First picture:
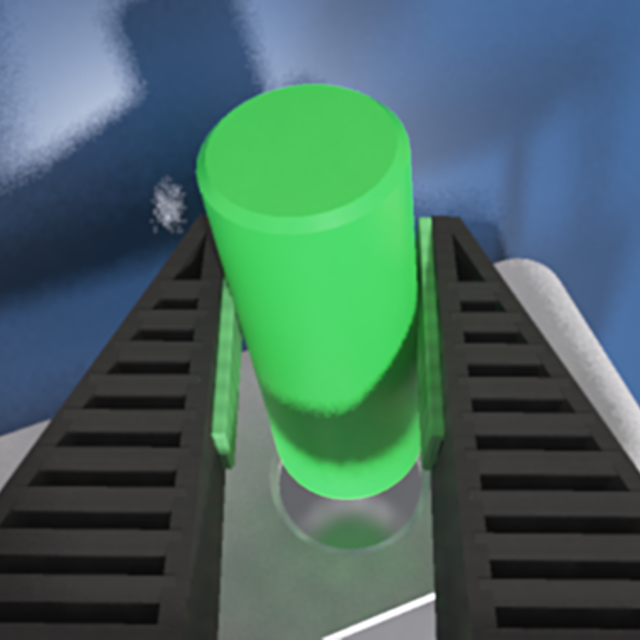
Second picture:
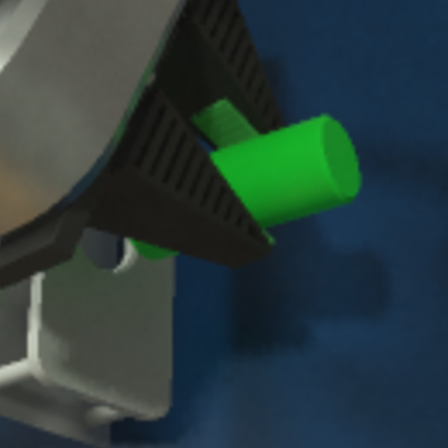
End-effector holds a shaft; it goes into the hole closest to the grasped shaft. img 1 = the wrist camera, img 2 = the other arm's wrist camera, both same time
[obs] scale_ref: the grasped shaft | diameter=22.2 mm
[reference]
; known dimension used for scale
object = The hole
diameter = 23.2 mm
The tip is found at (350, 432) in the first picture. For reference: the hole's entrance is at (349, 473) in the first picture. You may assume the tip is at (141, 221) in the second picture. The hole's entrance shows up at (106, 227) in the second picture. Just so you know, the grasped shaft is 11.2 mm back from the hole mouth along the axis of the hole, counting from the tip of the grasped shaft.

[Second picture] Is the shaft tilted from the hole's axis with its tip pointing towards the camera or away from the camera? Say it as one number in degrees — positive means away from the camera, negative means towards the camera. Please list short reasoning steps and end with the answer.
If it were straight, the shaft would be seen about 52° from end-on
It's seen about 59° from end-on
Its rear end leans 59 - 52 = 7° away from the camera, so its tip points towards the camera
Answer: -7

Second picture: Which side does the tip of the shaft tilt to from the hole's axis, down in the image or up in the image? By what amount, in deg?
Up, 3 degrees

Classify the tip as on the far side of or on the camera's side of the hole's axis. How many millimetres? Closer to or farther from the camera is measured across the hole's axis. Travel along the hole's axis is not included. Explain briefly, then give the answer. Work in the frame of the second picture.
The second picture: tip at (141, 221), hole at (106, 227)
The first picture: tip at (350, 432), hole at (349, 473)
Let g be the gap along the axis, d the offset away from the second picture's camera, and s the offset downward in the second picture
s ≈ 2.0 mm
In the second picture it looks 9.2 mm out along the axis: 0.76 g + 0.64 d = 9.2
In the first picture it looks 0.2 mm across the axis (right is positive): -0.83 d + 0.56 s = 0.2
Solving: g = 11.2 mm, d = 1.1 mm
Answer: Far side, 1.1 mm

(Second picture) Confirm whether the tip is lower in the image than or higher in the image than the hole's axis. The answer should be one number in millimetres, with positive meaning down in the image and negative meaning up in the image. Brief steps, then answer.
Tip at (141, 221), hole at (106, 227)
Gap along the axis ≈ 11.2 mm
Pushed straight in, it lands at (111, 233)
Its miss has a component of 7.3 px down in the image
Scale that way ≈ 3.72 px/mm
Offset = 7.3 / 3.72 = 2.0 mm
Answer: 2.0

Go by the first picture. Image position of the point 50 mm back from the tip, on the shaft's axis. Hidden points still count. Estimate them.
(310, 205)

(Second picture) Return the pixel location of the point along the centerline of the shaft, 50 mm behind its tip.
(309, 167)

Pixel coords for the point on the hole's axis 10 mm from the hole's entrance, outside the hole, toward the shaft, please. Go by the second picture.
(133, 216)

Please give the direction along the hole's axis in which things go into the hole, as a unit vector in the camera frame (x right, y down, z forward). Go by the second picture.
[-0.76, 0.26, 0.60]

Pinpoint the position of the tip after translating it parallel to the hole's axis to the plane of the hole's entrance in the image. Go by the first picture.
(350, 459)
